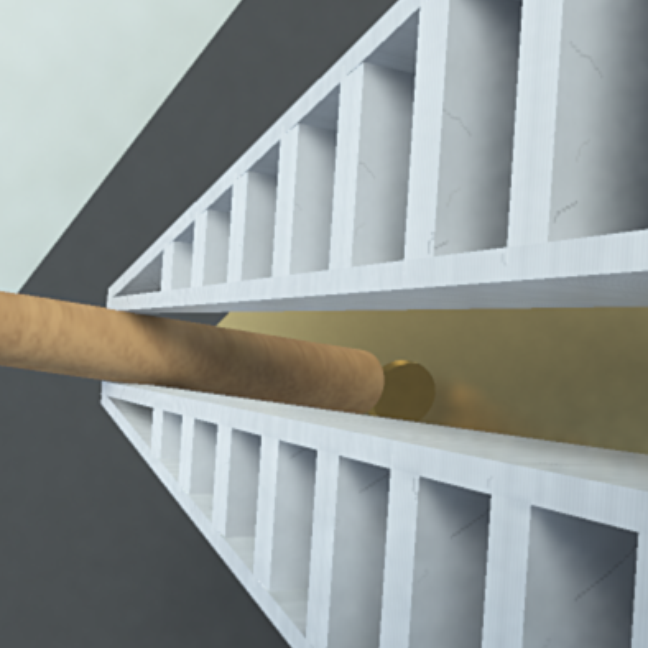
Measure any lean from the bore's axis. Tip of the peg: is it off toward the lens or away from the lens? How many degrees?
Toward the lens, 6°

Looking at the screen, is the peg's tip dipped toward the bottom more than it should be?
No

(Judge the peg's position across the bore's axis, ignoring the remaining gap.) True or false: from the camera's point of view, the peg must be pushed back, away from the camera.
False
